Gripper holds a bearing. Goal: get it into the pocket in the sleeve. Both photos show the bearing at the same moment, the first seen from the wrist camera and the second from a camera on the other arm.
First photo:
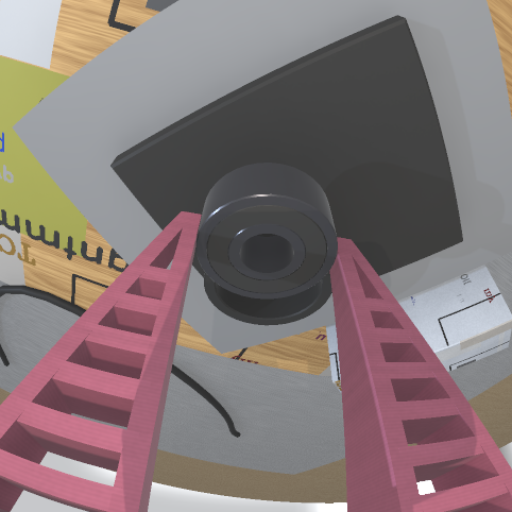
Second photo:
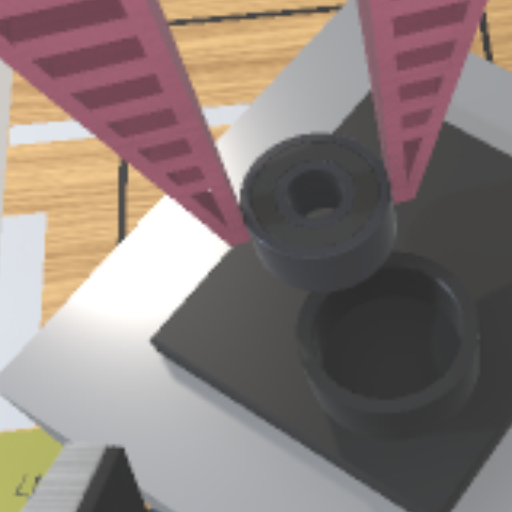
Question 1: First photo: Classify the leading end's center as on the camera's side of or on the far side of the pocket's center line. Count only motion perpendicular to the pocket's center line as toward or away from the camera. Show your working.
The first photo: leading end at (266, 218), pocket at (269, 287)
The second photo: leading end at (325, 230), pocket at (387, 329)
Let g be the gap along the axis, d the offset away from the first photo's camera, and s the offset to the right in the first photo
s ≈ -0.5 mm
In the first photo it looks -17.7 mm out along the axis: 0.75 g + 0.66 d = -17.7
In the second photo it looks 24.6 mm out along the axis: 0.5 g - 0.82 d + 0.27 s = 24.6
Solving: g = 1.9 mm, d = -29.0 mm
So: camera's side
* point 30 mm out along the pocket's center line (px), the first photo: (269, 372)
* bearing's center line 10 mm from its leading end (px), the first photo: (266, 244)
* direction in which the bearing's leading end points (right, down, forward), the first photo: [0.04, -0.56, 0.83]
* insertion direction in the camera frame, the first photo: [0.04, -0.56, 0.83]
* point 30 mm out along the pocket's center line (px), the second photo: (372, 251)
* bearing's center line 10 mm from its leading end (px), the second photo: (317, 203)
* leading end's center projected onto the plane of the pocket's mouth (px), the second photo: (326, 235)
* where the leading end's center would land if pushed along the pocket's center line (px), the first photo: (266, 214)

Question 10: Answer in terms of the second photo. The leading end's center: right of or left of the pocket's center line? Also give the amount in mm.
left, 8.5 mm

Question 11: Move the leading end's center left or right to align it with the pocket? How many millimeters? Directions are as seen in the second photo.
right, 8.5 mm

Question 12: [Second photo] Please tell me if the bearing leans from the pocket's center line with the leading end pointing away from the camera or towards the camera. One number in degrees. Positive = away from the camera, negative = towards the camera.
0

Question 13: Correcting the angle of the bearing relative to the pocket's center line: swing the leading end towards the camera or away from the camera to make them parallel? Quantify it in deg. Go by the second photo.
0 degrees
